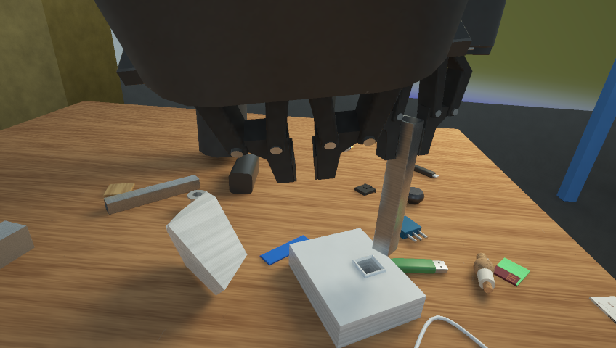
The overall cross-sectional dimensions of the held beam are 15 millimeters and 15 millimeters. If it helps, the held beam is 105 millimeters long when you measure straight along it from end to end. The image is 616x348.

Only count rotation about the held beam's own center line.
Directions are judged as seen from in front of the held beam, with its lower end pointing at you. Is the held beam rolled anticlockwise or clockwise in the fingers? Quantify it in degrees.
24° clockwise

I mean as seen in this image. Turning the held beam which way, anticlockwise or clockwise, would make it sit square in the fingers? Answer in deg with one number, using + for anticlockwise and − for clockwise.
-24
